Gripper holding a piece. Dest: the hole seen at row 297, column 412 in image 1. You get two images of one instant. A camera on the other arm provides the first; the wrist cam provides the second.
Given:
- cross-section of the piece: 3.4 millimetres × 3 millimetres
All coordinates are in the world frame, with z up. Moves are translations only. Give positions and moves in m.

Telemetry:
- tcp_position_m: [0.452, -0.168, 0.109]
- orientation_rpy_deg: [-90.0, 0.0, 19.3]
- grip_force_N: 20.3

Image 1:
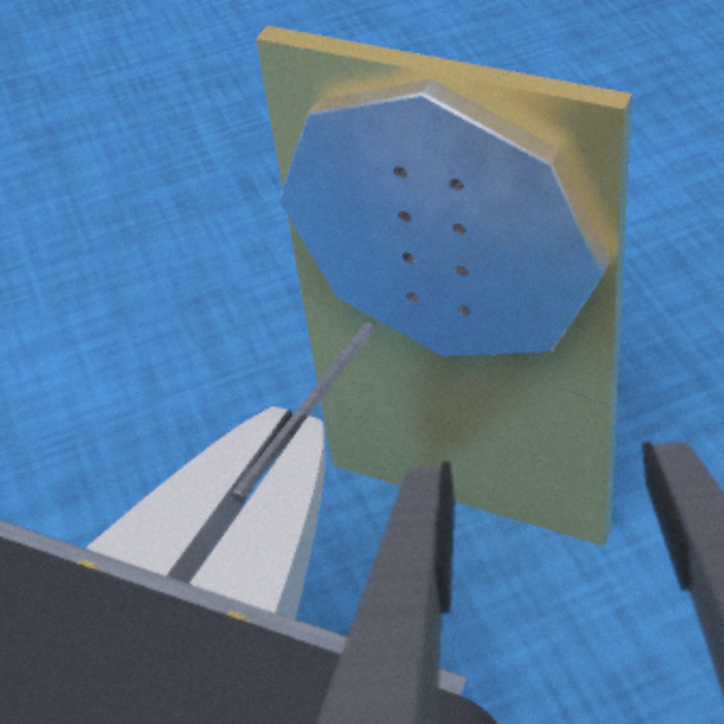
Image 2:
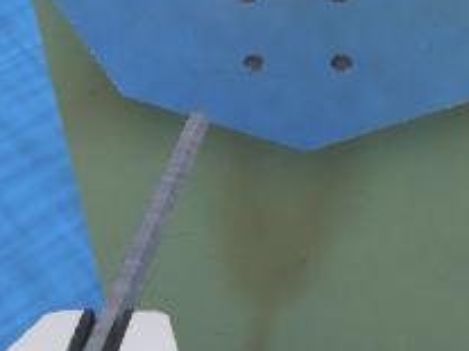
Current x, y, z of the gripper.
[0.452, -0.168, 0.109]
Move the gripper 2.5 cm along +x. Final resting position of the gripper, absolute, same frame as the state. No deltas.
[0.477, -0.168, 0.109]
